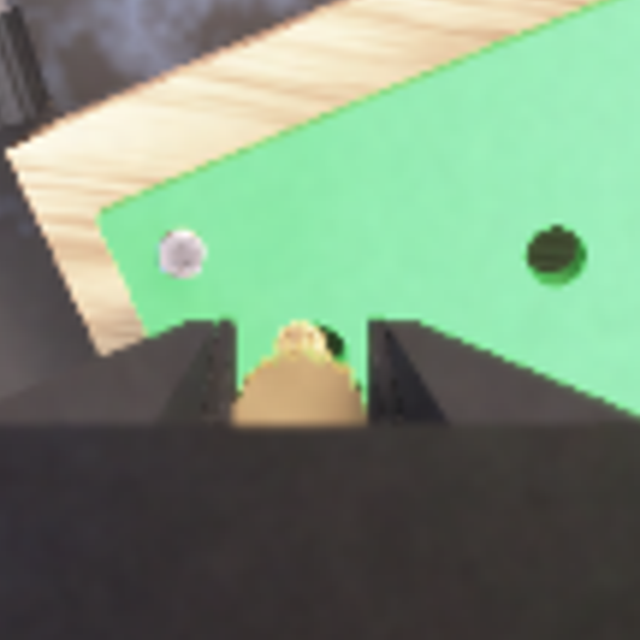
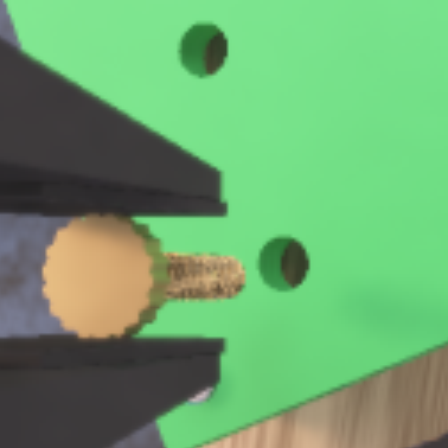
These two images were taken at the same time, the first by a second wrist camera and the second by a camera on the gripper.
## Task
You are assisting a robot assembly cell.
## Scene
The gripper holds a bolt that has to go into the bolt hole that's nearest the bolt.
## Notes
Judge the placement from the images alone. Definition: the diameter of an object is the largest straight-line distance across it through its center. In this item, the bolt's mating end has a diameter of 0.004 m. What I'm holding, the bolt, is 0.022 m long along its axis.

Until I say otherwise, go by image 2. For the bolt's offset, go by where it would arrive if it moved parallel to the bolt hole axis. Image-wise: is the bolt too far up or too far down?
Too far down
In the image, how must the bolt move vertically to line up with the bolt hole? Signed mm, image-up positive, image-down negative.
+1.3 mm
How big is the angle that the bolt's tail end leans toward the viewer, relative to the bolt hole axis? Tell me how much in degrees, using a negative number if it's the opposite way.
0
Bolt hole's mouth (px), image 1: (316, 354)
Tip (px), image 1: (300, 345)
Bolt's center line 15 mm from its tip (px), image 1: (300, 396)
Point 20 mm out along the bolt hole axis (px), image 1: (318, 422)
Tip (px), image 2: (226, 277)
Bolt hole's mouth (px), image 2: (283, 263)
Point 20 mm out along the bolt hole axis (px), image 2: (180, 260)
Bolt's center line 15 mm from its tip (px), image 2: (142, 276)
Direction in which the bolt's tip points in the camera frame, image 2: [0.34, -0.01, 0.94]
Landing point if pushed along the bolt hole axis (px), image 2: (259, 277)
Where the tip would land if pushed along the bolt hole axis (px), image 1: (300, 325)
